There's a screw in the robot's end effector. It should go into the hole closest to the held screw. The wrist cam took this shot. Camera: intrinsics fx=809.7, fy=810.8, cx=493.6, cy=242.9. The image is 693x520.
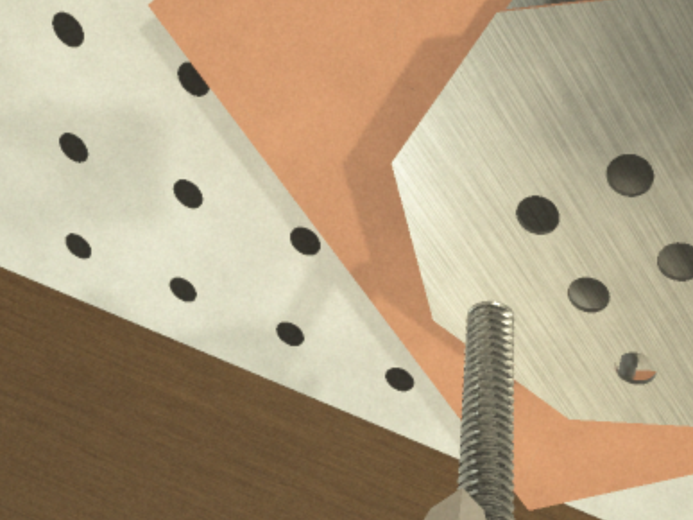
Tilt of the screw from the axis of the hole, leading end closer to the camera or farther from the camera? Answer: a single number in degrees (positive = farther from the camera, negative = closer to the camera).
-9

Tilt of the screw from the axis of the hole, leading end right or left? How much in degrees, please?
Left, 18 degrees

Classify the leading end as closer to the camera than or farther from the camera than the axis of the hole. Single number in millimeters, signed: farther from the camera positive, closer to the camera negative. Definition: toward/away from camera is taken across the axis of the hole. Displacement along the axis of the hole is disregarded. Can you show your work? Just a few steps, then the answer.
Leading end at (490, 314), hole at (537, 215)
Gap along the axis ≈ 35.3 mm
Pushed straight in, it lands at (531, 227)
Its miss has a component of 13.8 px farther from the camera
Scale that way ≈ 3.54 px/mm
Offset = 13.8 / 3.54 = 3.9 mm
Final answer: 3.9

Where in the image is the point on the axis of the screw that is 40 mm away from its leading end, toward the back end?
(485, 500)

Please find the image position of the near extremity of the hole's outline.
(545, 198)

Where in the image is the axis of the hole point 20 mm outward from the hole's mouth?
(516, 260)

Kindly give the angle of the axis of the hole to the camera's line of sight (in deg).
32 degrees

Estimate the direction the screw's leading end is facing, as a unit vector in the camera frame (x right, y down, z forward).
[0.02, -0.73, 0.68]

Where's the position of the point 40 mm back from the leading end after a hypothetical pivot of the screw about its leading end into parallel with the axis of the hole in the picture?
(423, 458)
